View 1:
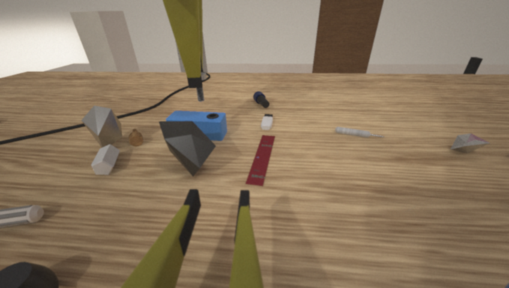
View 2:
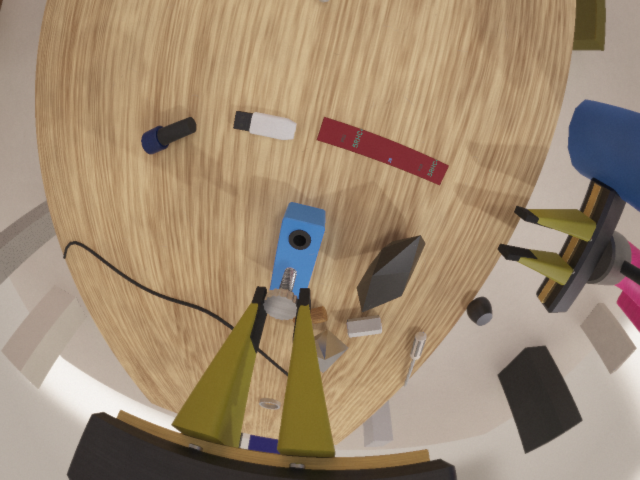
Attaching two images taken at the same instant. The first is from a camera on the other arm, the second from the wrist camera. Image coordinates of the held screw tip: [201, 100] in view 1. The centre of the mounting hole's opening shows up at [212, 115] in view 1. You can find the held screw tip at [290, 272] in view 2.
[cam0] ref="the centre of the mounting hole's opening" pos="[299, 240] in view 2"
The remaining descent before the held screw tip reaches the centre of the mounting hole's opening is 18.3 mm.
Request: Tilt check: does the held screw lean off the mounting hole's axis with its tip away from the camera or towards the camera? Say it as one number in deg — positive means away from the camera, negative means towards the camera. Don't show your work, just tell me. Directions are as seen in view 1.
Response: -3
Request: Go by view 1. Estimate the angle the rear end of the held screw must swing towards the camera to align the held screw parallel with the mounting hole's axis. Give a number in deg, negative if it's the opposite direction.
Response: 3
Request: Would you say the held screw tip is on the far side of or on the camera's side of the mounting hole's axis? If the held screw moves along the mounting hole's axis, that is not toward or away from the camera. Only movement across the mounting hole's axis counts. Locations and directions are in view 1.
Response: Far side
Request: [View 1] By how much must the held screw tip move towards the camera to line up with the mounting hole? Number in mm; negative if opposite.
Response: 6
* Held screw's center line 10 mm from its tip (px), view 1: [200, 92]
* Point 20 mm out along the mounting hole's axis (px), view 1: [210, 99]
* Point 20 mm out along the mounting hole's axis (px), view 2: [295, 258]
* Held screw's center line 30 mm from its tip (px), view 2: [280, 306]
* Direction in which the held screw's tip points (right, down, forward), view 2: [0.08, -0.51, 0.86]
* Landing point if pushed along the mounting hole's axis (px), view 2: [294, 255]
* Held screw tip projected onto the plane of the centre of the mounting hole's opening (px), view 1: [203, 114]
